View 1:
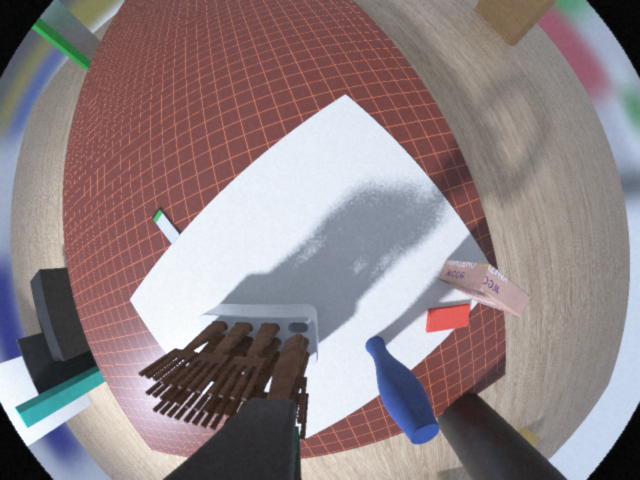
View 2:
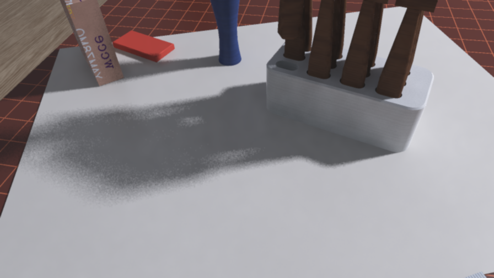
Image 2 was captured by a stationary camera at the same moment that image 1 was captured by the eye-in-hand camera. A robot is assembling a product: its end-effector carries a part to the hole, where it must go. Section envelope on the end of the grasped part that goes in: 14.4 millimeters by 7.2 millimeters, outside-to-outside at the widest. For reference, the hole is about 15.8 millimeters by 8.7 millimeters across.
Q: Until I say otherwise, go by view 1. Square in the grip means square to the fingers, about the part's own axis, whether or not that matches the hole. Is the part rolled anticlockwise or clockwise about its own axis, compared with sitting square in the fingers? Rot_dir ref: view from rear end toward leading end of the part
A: Anticlockwise
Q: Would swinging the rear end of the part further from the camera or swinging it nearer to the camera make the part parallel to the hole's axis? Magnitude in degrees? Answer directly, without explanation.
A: 4 deg nearer
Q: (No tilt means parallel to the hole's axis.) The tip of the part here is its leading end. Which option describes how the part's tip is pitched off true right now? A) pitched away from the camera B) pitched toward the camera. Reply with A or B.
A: B
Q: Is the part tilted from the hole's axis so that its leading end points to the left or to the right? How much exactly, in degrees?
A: 0 deg
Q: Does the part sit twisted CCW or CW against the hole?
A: It sits twisted 31° CCW.
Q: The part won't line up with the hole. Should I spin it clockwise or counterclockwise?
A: Spin it 31° clockwise.
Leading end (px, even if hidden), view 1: (295, 338)
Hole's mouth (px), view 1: (298, 327)
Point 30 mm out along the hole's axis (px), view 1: (293, 343)
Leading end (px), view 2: (288, 37)
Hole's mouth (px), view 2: (287, 65)
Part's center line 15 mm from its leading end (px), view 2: (290, 14)
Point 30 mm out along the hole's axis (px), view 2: (289, 23)
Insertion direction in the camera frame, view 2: [0.04, 0.70, 0.71]
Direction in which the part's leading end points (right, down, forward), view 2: [-0.01, 0.73, 0.69]
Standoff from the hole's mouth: 20 mm
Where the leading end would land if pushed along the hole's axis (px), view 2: (287, 65)
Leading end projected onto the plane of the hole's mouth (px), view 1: (297, 327)
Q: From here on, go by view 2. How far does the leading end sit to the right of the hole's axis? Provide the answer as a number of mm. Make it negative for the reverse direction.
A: 0
